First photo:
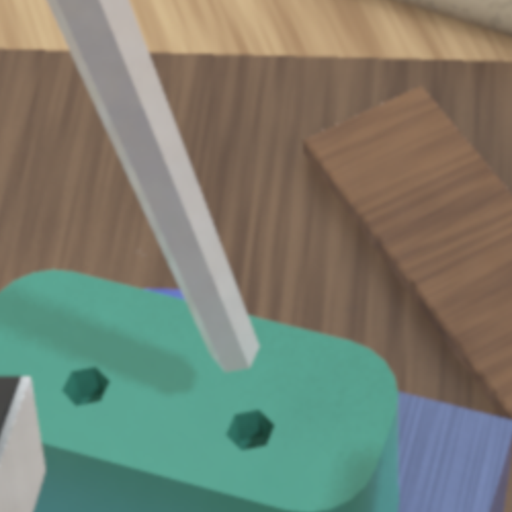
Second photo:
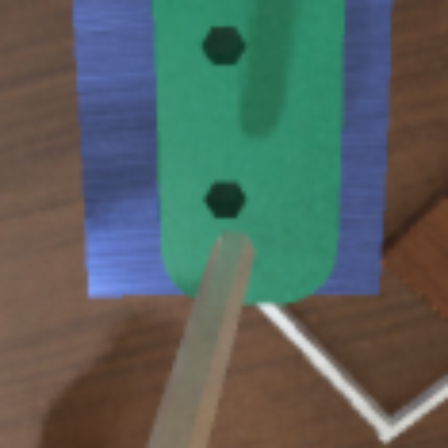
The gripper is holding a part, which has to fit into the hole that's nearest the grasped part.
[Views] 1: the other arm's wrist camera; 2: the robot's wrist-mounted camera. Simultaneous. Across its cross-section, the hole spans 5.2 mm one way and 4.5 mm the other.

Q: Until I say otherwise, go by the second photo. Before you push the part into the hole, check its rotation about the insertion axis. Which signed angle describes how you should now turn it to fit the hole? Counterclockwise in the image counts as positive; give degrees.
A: +5°

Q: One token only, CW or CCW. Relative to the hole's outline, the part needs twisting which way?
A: CCW

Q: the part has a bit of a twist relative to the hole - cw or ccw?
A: cw

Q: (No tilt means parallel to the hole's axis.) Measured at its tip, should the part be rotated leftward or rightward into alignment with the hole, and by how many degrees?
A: Leftward, 10°

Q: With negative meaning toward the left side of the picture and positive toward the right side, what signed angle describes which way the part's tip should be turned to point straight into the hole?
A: -10°
